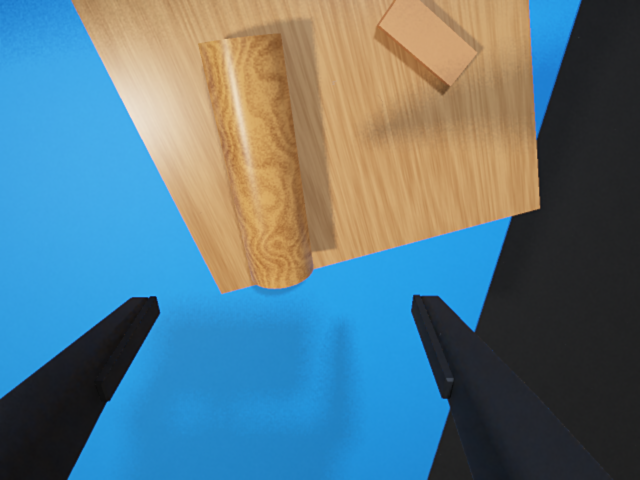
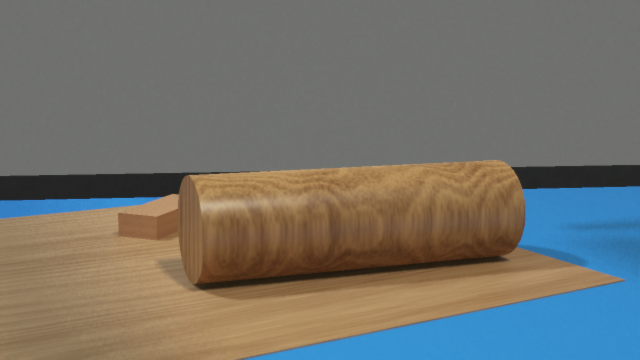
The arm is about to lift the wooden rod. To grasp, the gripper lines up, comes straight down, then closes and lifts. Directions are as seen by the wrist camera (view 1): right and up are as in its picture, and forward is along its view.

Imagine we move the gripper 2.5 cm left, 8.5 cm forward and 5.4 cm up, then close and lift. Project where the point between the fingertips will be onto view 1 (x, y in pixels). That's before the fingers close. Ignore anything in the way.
(252, 176)

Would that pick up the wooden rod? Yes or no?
No

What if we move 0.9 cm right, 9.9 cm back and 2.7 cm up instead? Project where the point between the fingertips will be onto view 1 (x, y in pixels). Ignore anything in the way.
(287, 127)

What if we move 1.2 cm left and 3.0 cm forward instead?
(262, 290)

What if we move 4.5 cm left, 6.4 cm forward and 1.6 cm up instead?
(203, 248)

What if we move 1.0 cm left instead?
(255, 302)

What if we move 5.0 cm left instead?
(126, 302)

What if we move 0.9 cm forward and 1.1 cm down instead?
(287, 331)

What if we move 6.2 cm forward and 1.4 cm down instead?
(297, 312)
